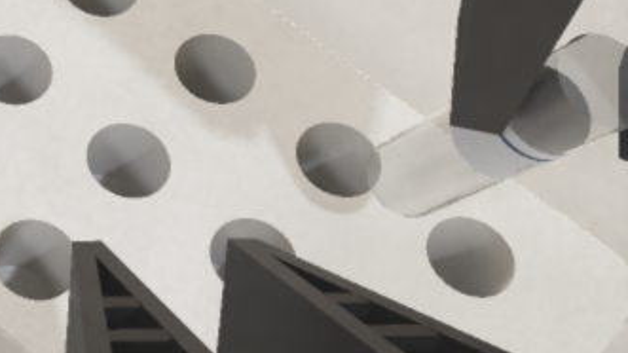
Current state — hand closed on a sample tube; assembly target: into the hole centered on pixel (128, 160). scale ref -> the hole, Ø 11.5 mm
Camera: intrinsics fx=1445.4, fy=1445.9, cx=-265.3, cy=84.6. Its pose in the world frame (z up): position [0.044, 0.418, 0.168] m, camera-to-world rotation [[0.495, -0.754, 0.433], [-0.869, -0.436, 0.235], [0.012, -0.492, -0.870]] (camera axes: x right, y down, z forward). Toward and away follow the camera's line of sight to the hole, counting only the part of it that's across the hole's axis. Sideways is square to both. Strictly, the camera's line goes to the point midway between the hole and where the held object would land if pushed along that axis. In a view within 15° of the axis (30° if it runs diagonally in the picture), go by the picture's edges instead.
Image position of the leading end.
(402, 179)
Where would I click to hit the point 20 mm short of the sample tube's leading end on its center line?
(504, 129)
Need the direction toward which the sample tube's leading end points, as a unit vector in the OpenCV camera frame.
[-0.15, 0.35, 0.93]
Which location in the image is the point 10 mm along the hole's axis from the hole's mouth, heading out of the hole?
(147, 125)
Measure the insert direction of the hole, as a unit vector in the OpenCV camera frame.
[-0.01, 0.49, 0.87]
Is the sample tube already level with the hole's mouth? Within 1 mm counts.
No
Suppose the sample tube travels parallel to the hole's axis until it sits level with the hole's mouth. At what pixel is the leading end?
(364, 219)
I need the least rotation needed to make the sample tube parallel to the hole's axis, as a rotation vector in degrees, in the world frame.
[-12, 4, 0]
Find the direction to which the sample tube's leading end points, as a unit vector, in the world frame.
[0.07, 0.20, -0.98]
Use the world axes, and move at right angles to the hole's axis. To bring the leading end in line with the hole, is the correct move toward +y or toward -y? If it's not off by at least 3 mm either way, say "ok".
+y
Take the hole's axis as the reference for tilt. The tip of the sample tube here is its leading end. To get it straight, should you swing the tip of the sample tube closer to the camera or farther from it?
closer
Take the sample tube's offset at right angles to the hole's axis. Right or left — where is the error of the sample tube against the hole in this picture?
Right
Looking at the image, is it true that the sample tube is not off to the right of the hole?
No
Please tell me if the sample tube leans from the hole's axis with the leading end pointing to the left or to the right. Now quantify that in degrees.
12 degrees left
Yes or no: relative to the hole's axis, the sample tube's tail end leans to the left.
No
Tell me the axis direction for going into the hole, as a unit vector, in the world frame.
[0.00, 0.00, -1.00]
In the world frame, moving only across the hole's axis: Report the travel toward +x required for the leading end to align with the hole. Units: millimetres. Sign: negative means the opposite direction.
-8
